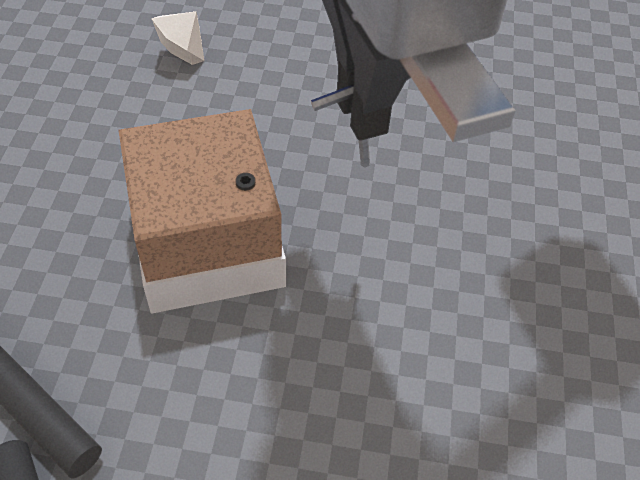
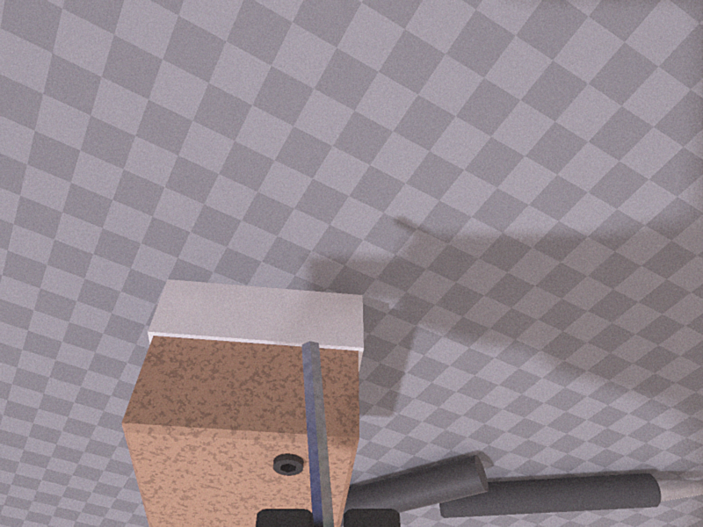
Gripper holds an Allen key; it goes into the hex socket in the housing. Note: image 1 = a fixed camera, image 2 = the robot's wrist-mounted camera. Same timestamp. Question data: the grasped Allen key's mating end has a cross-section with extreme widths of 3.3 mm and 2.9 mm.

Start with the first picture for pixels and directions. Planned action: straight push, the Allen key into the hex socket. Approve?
No. Tilt the Allen key's tail end 7° right and 10° farther from the camera, pivoting on its leading end. Roll it 6° clockwise, as seen from its tail end. Shift the Allen key 39.7 mm left and 8.6 mm closer to the camera. Then guide it straight in.
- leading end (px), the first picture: (365, 163)
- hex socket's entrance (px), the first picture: (245, 180)
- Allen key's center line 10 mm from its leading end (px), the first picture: (364, 147)
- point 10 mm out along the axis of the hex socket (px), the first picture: (244, 159)
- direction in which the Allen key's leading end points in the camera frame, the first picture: [0.09, 0.44, 0.89]
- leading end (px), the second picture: (310, 345)
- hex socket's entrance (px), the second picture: (288, 468)
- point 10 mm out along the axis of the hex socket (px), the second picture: (283, 514)
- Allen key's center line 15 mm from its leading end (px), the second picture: (316, 430)
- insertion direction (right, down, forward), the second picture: [0.00, -0.65, 0.76]
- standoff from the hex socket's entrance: 0.4 mm
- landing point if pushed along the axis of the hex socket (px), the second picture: (310, 343)
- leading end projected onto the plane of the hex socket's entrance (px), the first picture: (365, 164)
